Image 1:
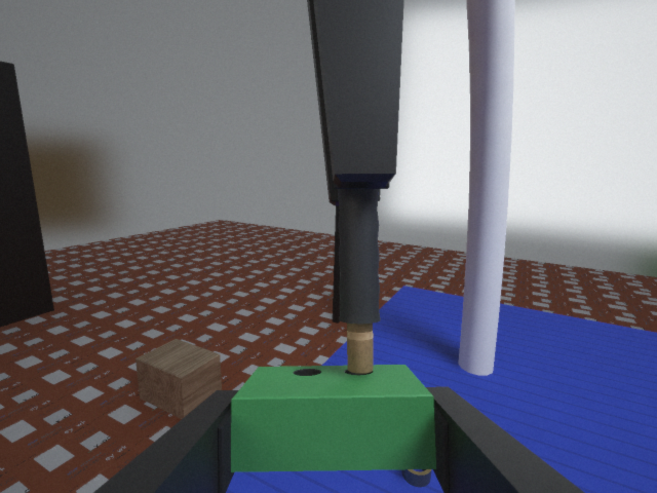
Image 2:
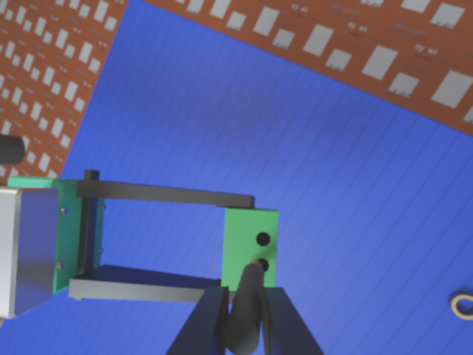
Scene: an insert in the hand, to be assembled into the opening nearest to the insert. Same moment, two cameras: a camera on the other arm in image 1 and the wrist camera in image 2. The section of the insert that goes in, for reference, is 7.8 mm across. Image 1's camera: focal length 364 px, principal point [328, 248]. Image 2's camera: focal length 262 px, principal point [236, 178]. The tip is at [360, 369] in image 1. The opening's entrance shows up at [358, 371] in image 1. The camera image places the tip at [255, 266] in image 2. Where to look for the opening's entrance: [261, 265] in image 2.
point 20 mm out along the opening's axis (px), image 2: [262, 276]
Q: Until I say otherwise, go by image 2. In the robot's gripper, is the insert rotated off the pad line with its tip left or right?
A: right
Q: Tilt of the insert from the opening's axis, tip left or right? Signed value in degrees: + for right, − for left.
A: 3.2
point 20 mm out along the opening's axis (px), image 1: [357, 306]
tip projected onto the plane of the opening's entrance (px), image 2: [255, 265]
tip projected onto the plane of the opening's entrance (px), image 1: [360, 374]
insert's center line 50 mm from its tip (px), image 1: [358, 203]
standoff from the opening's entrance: 1.5 mm
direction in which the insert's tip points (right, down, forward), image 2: [0.13, 0.03, 0.99]
